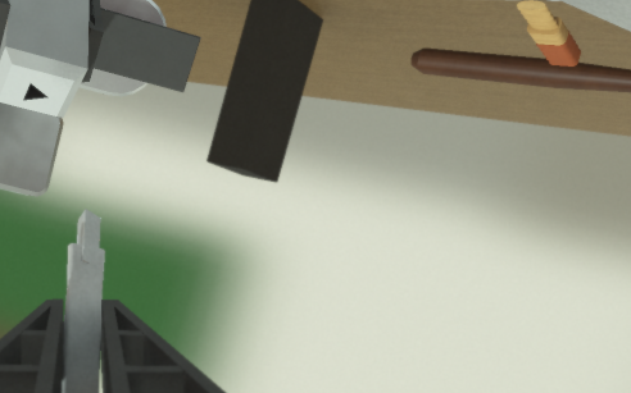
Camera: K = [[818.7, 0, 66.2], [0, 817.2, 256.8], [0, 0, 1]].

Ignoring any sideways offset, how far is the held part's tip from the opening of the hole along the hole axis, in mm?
28.1 mm
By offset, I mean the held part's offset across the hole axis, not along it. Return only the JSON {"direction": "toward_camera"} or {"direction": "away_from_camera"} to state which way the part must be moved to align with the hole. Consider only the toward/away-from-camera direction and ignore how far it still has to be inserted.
{"direction": "away_from_camera"}
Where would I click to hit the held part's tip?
x=88, y=215
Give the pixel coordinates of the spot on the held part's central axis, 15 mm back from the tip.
x=84, y=299
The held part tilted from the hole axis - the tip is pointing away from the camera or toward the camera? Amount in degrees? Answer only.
4° toward
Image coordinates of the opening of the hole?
x=34, y=93
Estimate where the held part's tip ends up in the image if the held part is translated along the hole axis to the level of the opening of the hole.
x=90, y=87
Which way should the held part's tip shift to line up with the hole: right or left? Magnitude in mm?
10.0 mm left
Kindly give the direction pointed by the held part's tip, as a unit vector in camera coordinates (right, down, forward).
[0.05, -0.87, 0.48]
